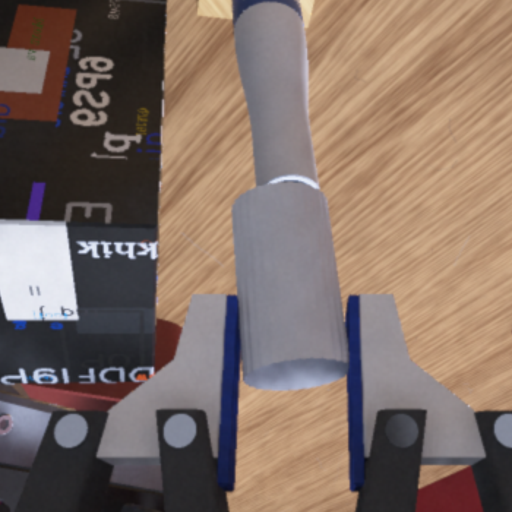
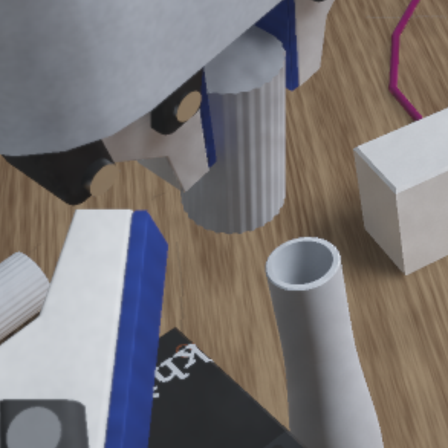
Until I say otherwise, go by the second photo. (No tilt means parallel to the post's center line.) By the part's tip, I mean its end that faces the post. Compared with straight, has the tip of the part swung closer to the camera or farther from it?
farther
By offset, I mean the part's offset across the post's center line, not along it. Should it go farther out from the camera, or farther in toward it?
Farther in toward the camera, 6.9 mm.
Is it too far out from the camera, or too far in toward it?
Too far out from the camera, 6.9 mm.
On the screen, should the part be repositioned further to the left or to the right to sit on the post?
It should be repositioned further to the right.
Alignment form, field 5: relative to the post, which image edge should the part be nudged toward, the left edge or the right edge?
Right edge
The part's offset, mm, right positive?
-8.8 mm
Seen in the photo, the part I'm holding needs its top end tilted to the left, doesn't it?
Yes
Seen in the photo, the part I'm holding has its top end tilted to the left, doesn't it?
No
